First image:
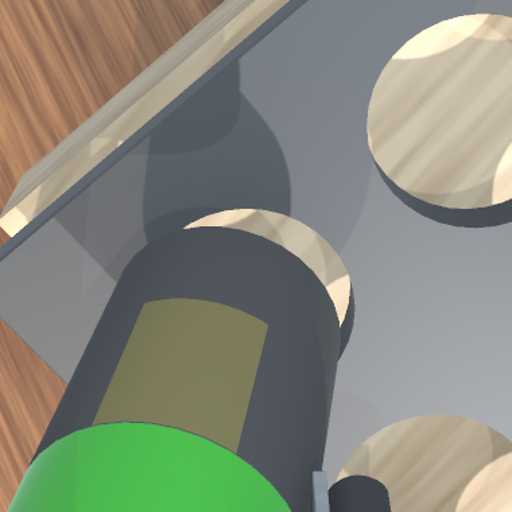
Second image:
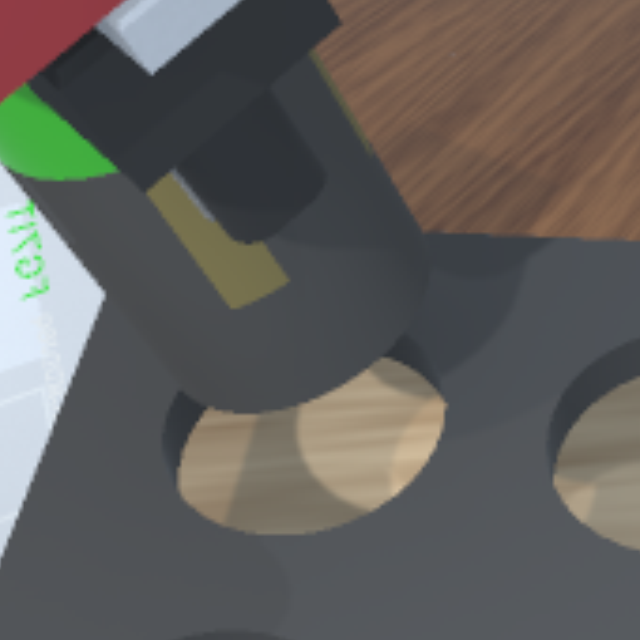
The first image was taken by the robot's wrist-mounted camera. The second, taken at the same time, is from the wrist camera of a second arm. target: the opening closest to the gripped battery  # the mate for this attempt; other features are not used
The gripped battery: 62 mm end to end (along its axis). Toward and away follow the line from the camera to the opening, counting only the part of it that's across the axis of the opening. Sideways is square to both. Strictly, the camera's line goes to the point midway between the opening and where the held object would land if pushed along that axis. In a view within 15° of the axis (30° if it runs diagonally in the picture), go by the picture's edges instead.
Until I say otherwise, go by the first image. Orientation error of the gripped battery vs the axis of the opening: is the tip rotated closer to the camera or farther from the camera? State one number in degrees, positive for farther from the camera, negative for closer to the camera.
-9
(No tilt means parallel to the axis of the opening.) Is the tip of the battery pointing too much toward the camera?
Yes
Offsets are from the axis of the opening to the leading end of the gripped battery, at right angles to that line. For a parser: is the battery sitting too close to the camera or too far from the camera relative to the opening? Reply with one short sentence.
It is too close to the camera.
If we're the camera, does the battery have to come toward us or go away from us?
away from us
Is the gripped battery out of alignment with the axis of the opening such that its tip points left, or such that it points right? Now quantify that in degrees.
right, 10°
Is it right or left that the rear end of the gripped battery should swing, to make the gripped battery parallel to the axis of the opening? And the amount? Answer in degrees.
right, 10°
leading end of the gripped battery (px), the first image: x=225, y=324
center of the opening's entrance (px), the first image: x=247, y=309
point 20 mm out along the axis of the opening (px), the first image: x=247, y=380
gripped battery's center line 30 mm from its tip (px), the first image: x=175, y=486
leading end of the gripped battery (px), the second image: x=299, y=303
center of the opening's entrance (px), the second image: x=304, y=419
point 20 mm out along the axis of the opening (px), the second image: x=266, y=311
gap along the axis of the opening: 14 mm
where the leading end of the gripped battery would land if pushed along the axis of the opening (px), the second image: x=325, y=380
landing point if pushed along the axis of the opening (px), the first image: x=226, y=278
